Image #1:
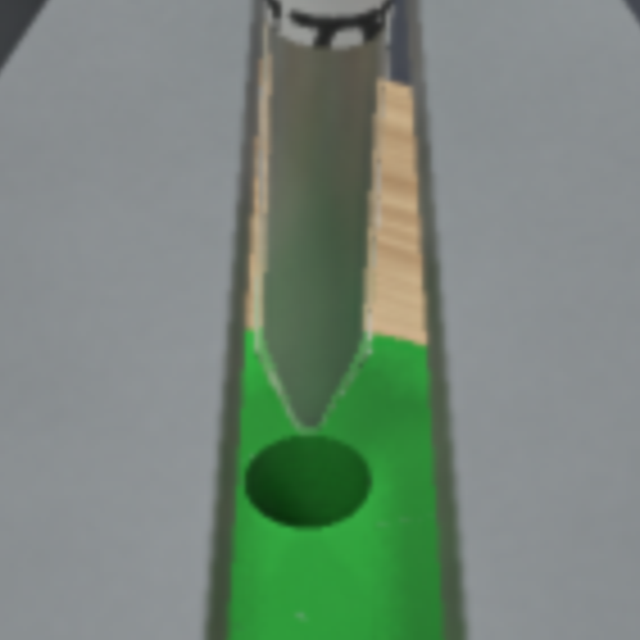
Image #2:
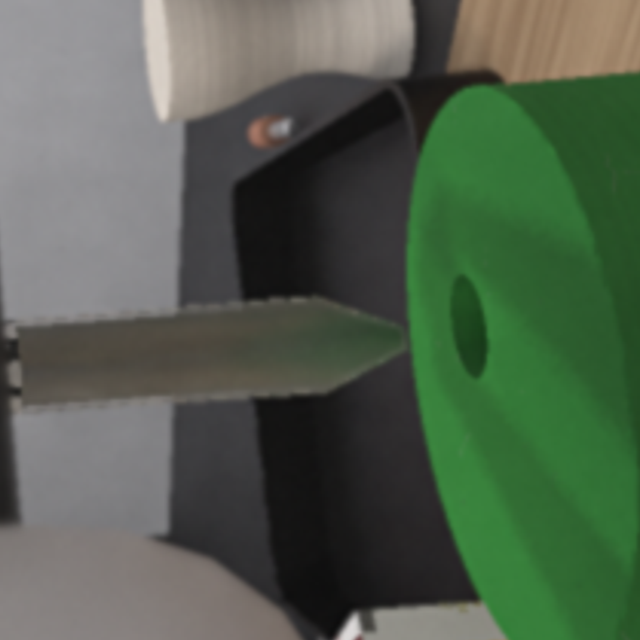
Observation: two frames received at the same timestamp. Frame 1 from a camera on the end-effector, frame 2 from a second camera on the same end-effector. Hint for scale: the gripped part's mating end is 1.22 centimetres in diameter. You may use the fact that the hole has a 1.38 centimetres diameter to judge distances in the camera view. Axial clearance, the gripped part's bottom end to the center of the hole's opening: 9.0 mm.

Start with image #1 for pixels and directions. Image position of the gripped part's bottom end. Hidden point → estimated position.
(308, 423)
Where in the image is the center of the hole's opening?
(307, 480)
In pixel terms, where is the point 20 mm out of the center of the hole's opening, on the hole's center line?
(307, 324)
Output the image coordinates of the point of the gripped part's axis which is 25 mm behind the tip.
(317, 229)
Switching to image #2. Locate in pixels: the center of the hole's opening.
(468, 326)
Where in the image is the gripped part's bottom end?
(403, 338)
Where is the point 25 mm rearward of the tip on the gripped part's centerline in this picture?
(213, 352)
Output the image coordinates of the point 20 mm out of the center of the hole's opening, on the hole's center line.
(315, 339)
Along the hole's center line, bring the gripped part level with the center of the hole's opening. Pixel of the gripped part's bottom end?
(473, 332)
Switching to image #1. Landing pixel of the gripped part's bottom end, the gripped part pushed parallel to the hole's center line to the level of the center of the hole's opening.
(308, 493)
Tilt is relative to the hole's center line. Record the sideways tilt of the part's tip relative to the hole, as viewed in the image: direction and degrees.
Left, 2°
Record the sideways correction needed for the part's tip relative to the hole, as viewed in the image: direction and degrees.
Right, 2°
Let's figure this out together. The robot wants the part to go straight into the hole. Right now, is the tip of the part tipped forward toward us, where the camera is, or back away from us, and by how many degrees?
Back away from us, 3 degrees.
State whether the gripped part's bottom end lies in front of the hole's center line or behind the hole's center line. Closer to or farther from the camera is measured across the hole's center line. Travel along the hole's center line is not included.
in front
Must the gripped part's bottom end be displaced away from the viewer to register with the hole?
yes
